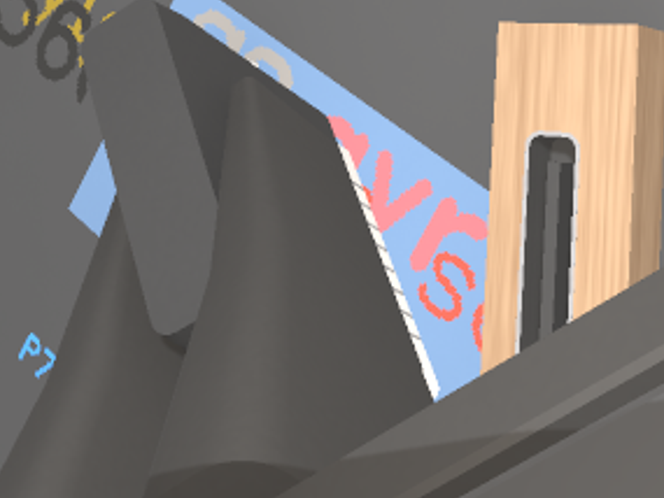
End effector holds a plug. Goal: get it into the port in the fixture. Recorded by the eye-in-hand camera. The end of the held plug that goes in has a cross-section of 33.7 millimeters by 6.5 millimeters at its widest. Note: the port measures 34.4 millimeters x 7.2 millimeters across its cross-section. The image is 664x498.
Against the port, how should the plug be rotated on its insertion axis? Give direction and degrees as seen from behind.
Clockwise 35°
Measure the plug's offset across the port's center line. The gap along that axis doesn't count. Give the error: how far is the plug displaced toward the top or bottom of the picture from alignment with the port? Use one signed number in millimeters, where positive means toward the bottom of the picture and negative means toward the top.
+0.9 mm
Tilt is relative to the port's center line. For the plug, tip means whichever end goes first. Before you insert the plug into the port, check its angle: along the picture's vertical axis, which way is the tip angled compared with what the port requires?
Down
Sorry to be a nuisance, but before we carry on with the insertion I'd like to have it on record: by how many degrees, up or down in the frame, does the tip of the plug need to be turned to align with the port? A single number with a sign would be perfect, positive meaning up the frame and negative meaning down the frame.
+17°
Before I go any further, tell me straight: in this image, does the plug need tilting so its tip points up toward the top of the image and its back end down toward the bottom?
Yes
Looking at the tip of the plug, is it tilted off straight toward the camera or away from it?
Away
